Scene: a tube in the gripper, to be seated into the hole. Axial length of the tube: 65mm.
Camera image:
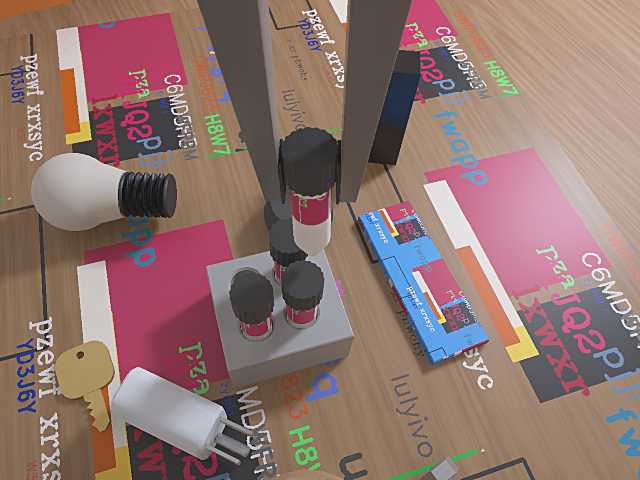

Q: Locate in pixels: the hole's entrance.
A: x=245, y=283
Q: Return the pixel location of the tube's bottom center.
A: x=312, y=252
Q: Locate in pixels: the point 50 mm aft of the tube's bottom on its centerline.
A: x=310, y=178
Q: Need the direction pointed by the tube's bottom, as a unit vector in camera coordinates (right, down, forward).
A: [0.01, 0.53, 0.85]
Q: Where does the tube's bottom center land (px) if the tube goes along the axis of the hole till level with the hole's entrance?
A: x=309, y=294
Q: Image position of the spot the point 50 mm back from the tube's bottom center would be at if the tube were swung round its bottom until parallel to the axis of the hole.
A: x=317, y=181
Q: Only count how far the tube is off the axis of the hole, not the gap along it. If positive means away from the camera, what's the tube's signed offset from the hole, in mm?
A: -8.6 mm
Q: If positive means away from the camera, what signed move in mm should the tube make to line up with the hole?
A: +8.6 mm
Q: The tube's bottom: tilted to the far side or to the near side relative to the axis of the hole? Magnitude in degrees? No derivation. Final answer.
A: Near side, 1.8°
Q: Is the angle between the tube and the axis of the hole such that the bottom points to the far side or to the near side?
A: Near side
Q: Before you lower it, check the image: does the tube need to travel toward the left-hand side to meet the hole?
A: Yes
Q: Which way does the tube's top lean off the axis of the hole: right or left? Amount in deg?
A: Left, 2.6°
